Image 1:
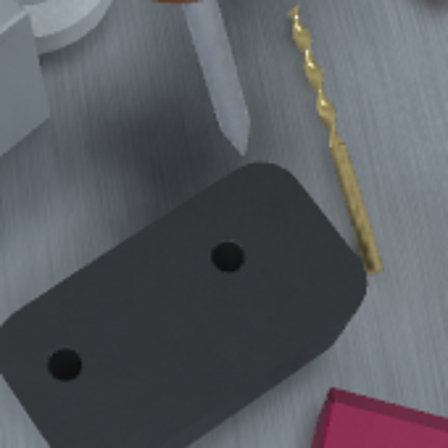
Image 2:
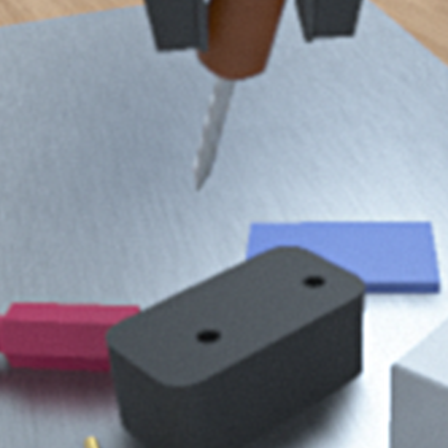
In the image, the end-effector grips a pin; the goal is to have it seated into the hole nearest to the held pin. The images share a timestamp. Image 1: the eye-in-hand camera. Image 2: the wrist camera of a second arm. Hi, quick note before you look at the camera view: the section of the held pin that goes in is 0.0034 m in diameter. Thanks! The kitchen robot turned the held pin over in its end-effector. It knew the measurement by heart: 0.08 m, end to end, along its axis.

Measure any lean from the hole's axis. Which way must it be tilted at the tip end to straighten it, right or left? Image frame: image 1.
left

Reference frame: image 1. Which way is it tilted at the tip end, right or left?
right

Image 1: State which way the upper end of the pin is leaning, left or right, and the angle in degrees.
Left, 17 degrees

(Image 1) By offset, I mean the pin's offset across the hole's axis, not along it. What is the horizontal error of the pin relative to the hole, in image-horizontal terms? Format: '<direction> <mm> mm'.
left 1 mm

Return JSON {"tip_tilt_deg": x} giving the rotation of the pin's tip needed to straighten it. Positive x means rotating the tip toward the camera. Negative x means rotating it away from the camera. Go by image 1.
{"tip_tilt_deg": -12}

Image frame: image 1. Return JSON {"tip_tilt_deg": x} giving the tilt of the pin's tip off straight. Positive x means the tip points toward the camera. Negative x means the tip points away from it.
{"tip_tilt_deg": 12}

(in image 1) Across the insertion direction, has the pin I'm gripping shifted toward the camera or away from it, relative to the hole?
It has shifted away from the camera.

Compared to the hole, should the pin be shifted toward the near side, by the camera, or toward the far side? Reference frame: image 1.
Toward the near side, 1 mm.

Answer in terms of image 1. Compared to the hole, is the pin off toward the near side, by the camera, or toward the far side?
Toward the far side, 1 mm.
